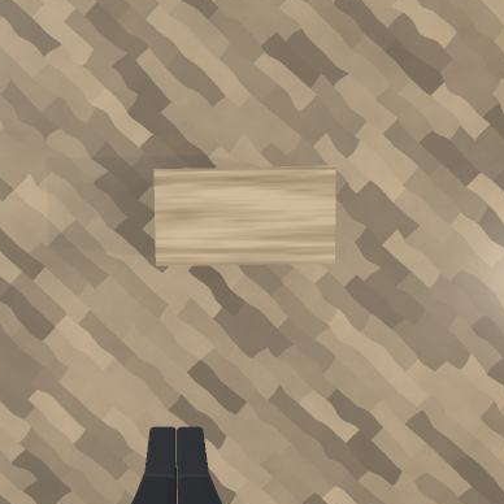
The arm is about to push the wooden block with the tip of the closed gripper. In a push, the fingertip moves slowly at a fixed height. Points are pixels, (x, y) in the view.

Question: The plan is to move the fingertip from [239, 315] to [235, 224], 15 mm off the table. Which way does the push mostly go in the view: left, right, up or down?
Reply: up

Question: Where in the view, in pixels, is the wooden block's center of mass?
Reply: [237, 217]

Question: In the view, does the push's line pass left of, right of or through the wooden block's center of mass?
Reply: Through it

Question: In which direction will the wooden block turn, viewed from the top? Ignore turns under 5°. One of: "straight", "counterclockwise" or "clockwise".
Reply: straight
